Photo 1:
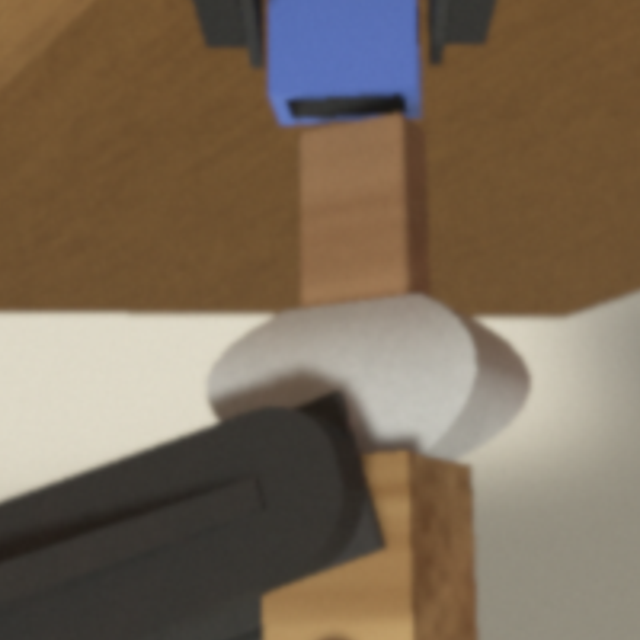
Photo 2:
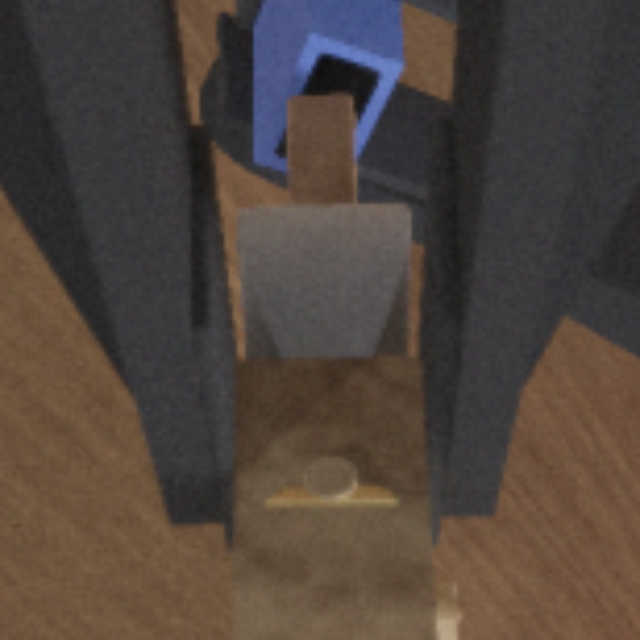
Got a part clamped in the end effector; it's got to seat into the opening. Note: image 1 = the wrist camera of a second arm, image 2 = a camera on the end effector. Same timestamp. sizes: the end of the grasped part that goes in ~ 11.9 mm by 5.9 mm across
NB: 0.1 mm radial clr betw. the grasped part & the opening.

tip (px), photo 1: [362, 131]
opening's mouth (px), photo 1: [347, 106]
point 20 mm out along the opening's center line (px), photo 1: [350, 298]
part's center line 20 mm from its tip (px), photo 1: [366, 324]
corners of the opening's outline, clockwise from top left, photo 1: [284, 98], [404, 93], [407, 114], [292, 119]
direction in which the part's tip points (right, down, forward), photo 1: [-0.02, -0.98, 0.20]
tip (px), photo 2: [321, 147]
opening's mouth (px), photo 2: [327, 114]
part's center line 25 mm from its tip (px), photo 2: [327, 347]
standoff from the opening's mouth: 3 mm
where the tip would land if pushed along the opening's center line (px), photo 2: [320, 127]
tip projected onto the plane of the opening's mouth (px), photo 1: [361, 106]
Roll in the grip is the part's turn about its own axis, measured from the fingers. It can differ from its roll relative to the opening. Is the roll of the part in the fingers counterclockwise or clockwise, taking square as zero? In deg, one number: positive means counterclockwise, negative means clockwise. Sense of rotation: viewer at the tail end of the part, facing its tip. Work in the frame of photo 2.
0
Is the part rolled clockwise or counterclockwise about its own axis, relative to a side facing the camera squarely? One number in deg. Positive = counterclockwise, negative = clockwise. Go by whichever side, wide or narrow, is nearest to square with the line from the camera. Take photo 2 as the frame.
0
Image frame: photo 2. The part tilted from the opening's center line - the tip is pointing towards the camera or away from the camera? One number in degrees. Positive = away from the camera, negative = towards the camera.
0
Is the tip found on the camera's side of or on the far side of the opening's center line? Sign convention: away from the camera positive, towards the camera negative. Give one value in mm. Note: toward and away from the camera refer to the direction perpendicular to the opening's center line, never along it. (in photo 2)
1
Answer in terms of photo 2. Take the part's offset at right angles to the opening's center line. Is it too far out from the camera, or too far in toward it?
Too far out from the camera, 1 mm.
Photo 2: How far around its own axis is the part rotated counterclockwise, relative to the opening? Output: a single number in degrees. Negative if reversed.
23
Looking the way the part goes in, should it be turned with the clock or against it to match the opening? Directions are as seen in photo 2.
With it
